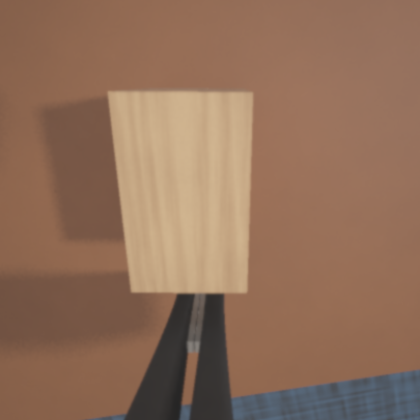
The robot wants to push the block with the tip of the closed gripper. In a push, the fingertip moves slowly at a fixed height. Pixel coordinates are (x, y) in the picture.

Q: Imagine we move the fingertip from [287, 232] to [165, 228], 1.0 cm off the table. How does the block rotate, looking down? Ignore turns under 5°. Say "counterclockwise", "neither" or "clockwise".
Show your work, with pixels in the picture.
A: In the picture, it goes mostly left.
The center of mass is at [194, 177]. Projected to the push's height, it's at [198, 166].
The push's line passes below the center of mass.
Pushing left, below the center of mass, turns it clockwise.
Answer: clockwise
